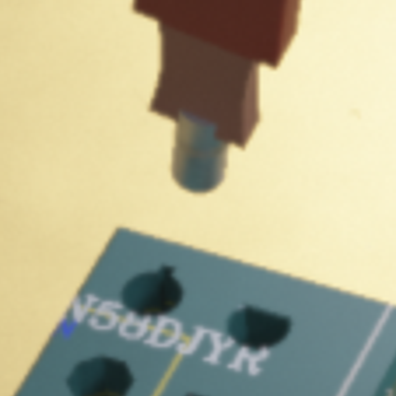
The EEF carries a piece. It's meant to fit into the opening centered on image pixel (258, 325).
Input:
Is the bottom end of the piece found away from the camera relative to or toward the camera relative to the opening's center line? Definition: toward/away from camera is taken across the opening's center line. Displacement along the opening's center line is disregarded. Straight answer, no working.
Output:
Away
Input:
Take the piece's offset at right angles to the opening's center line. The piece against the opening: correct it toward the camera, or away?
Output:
toward the camera
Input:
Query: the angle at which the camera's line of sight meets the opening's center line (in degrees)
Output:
42.4 degrees
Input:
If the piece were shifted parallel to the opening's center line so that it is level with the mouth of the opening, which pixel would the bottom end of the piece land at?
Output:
[212, 314]
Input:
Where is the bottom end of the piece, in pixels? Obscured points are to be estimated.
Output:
[198, 172]
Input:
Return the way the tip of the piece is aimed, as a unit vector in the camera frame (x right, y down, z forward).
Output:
[-0.11, 0.48, 0.87]
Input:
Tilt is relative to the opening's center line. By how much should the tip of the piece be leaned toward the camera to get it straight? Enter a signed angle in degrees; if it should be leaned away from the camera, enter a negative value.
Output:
9.4°
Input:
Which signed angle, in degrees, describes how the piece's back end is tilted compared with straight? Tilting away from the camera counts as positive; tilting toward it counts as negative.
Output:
-9.4°
